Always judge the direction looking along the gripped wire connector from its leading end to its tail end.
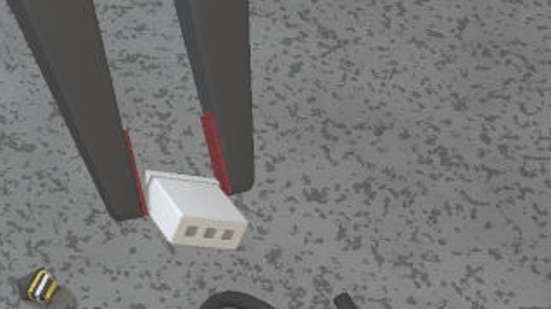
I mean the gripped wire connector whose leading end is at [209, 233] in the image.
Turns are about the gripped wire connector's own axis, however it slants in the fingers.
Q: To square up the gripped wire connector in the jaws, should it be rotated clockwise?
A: no
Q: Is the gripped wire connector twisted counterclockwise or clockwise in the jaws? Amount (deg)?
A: clockwise, 21°
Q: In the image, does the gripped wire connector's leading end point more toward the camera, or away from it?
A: toward
